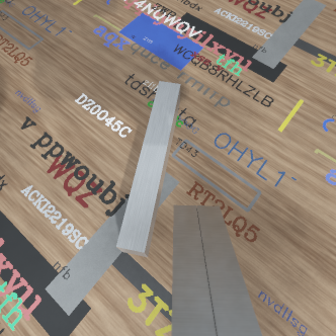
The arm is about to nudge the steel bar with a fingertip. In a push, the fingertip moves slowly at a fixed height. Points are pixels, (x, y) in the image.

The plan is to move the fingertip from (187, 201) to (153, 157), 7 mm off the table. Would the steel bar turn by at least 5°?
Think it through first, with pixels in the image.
In the image, it goes mostly up.
The center of mass is at (154, 161).
The push's line passes through the center of mass.
Pushing up, through the center of mass, slides it with almost no turn.
Answer: No
